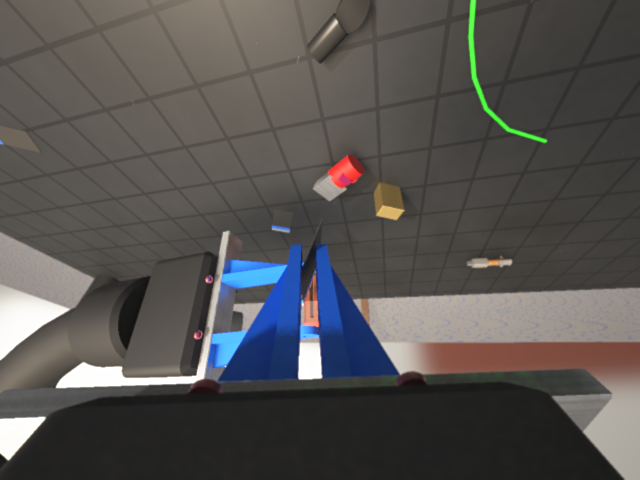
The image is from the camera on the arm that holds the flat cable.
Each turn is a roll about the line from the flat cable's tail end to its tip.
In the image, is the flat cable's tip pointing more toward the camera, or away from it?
away
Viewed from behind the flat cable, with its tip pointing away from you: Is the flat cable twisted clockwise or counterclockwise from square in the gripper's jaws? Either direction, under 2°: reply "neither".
clockwise
